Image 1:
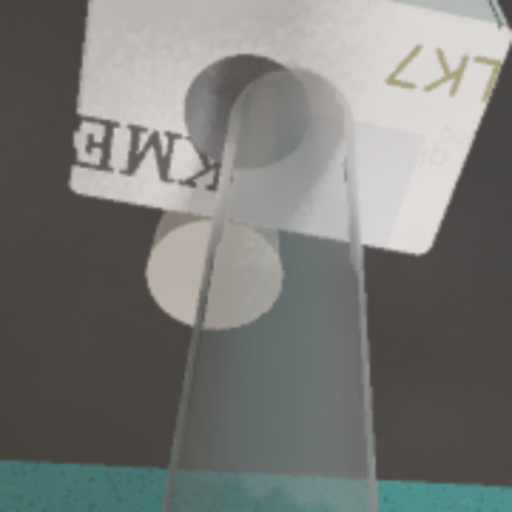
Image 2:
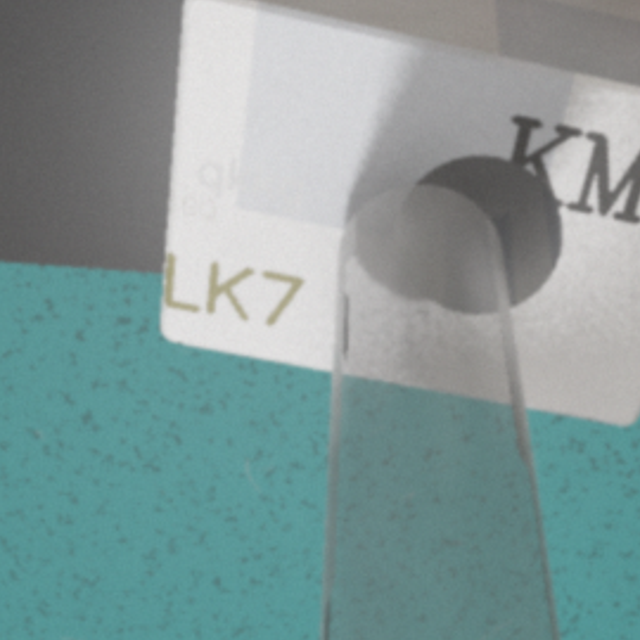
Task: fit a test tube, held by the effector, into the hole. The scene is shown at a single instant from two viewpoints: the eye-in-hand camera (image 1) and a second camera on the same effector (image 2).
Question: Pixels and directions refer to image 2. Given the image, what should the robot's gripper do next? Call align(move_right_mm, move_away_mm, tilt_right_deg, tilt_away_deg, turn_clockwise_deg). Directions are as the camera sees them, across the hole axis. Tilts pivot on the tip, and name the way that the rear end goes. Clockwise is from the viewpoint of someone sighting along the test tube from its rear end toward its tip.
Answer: align(8.3, -0.7, -3, -3, 0)
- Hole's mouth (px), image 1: (246, 113)
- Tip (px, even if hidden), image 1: (291, 126)
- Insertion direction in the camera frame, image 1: [0.00, -0.63, 0.77]
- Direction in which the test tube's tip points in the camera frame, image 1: [0.05, -0.59, 0.81]
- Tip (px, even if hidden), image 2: (420, 259)
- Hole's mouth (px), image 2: (479, 238)
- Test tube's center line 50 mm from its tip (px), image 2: (431, 478)
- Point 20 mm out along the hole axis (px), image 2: (481, 302)
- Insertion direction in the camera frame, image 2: [0.00, -0.63, 0.77]
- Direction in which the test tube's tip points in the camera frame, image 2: [-0.05, -0.68, 0.73]
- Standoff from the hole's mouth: 0.59 cm
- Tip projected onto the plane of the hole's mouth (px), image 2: (421, 241)
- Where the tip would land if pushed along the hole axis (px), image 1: (290, 111)
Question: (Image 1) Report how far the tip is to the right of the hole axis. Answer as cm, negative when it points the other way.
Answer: 0.84
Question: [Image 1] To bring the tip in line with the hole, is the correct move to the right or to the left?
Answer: Left
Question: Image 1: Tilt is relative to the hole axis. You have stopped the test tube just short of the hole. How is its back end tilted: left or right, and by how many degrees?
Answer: Left, 3°
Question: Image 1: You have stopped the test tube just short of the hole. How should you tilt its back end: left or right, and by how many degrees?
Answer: Right, 3°
